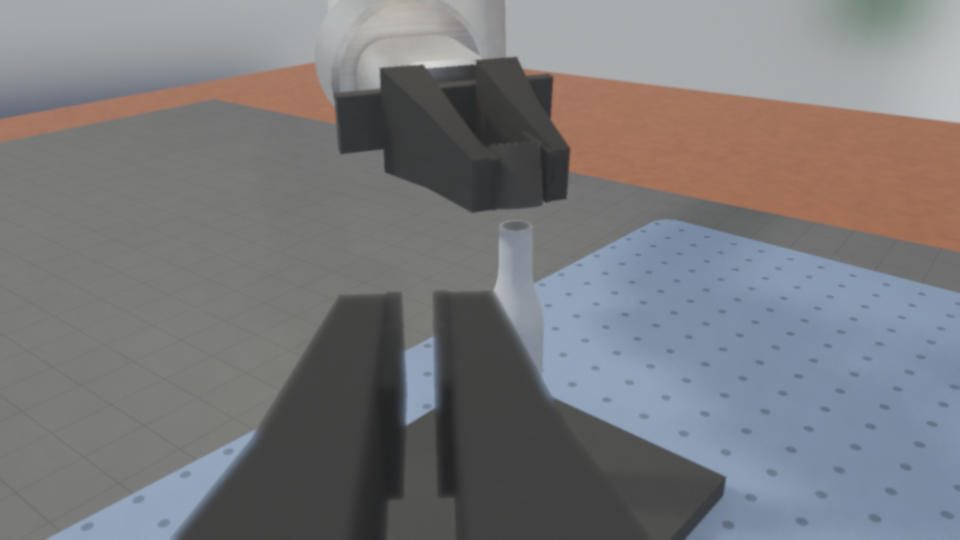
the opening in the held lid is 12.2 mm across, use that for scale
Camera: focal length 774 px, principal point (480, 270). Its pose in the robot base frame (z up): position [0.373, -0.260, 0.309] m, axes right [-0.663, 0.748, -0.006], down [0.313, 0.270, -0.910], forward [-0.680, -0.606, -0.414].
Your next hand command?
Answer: Tilt the held lid's top 4 degrees right and 15 degrees towards the camera, pivoting on its leading end. Shift the held lid 1 mm away from the camera. Then guide it straight on.
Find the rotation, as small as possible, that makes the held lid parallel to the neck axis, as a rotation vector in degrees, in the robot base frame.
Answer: [-13, 9, 0]
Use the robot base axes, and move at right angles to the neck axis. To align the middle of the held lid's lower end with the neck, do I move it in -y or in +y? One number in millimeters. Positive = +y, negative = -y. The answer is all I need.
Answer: -1
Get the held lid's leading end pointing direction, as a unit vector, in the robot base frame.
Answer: [0.16, 0.22, -0.96]
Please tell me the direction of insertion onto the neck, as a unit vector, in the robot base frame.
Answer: [0.00, 0.00, -1.00]
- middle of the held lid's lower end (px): (517, 206)
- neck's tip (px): (515, 225)
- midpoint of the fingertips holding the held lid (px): (522, 181)
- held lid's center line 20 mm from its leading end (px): (514, 146)
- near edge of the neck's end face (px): (515, 231)
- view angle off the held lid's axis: 85 degrees
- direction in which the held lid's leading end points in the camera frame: [0.06, 0.98, 0.16]
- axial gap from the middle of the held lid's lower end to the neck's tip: 7 mm
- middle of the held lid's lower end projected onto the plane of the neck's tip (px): (517, 226)
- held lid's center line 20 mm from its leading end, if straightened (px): (518, 148)
